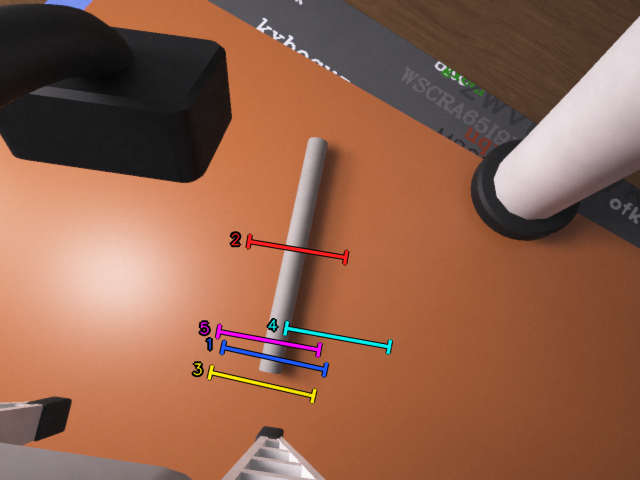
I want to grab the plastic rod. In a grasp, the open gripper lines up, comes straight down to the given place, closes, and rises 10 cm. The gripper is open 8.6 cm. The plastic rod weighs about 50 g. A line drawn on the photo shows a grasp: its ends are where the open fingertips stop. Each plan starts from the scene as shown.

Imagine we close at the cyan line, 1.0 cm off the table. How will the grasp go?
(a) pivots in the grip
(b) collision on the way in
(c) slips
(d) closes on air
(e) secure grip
b

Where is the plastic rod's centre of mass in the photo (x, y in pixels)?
(295, 249)

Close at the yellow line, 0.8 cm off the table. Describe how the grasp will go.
The fingers miss it, and close on air.
